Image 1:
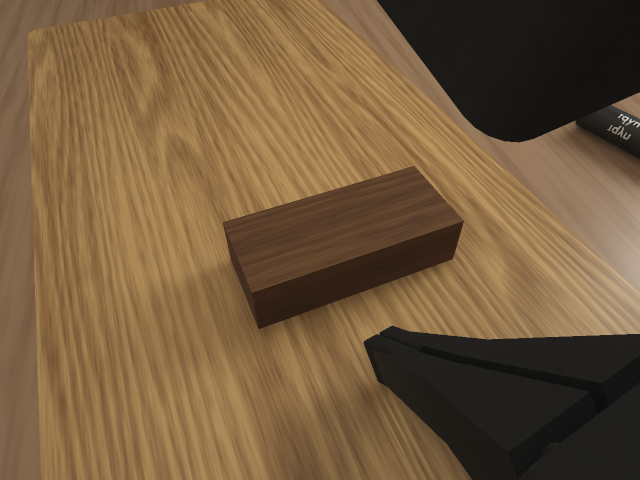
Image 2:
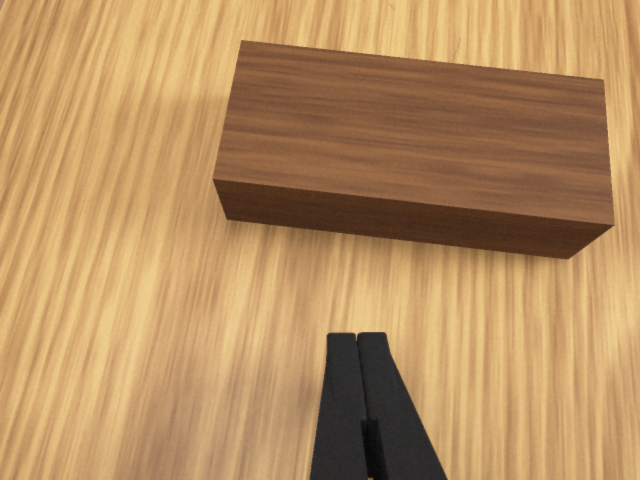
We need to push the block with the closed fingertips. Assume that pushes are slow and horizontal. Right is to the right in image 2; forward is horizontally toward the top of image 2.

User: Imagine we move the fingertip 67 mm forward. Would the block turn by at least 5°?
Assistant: Yes.
